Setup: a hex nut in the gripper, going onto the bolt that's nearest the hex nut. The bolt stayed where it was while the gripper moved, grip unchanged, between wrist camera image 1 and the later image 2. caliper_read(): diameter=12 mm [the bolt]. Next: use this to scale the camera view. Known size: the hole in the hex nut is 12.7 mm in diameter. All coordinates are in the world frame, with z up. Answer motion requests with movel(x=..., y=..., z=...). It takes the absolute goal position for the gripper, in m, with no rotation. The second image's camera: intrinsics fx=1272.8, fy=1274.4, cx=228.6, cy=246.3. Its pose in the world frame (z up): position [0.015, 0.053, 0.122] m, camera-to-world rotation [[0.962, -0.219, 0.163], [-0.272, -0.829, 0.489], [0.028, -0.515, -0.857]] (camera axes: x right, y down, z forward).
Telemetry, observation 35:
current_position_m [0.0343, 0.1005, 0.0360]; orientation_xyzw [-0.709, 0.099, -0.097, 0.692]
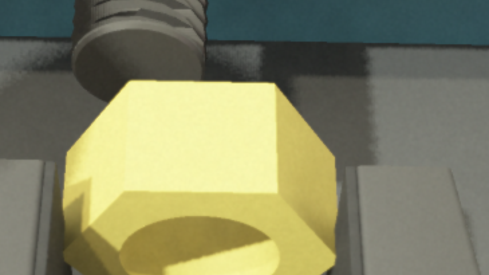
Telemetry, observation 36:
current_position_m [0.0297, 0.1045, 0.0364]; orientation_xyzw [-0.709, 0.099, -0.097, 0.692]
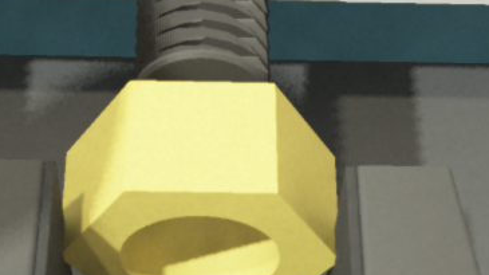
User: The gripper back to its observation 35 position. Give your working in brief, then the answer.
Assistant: Now at [0.0297, 0.1045, 0.0364]
Move by [0.0046, -0.0040, -0.0004]
x: 0.0297 + 0.0046 = 0.0343
y: 0.1045 - 0.0040 = 0.1005
z: 0.0364 - 0.0004 = 0.0360
Final answer: movel(x=0.0343, y=0.1005, z=0.0360)

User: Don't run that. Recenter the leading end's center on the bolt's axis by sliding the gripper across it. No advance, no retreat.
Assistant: movel(x=0.0297, y=0.1045, z=0.0364)
